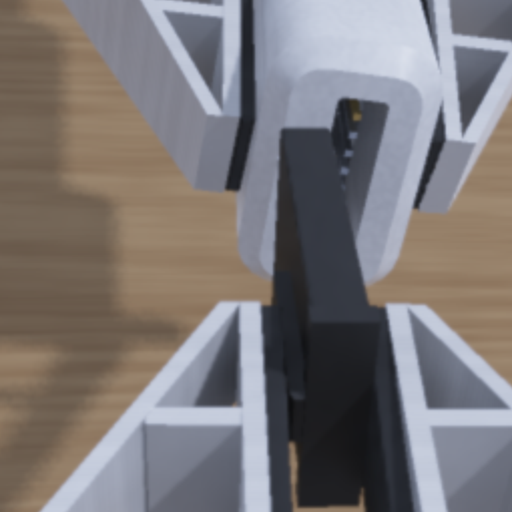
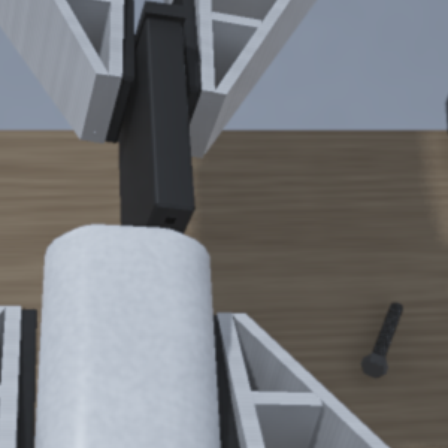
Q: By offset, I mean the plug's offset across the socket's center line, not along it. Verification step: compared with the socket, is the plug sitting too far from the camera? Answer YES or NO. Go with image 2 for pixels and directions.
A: YES
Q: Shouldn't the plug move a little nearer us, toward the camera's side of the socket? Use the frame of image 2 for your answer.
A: Yes
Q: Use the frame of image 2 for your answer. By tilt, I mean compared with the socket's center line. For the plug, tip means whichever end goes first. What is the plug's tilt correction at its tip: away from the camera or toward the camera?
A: The tip needs 2° toward the camera.
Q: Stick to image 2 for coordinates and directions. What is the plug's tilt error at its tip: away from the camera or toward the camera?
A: The tip is off by 2° away from the camera.
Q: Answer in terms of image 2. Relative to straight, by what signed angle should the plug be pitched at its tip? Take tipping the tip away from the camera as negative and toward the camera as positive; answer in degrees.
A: +2°
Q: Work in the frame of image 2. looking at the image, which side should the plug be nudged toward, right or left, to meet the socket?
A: left
